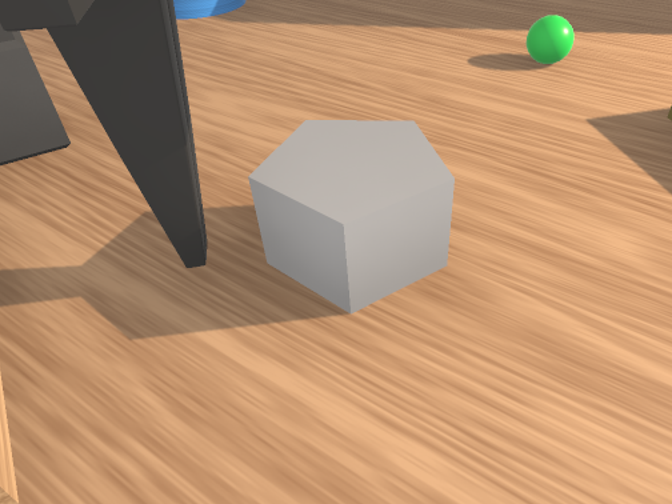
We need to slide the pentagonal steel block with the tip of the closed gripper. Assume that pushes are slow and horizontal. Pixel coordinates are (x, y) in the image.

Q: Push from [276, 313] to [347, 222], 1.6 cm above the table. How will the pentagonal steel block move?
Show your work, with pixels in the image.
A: In the image, it goes mostly up.
The center of mass is at [356, 205]. Projected to the push's height, it's at [356, 213].
The push's line passes through the center of mass.
Pushing up, through the center of mass, slides it with almost no turn.
Answer: It slides along with almost no turn.
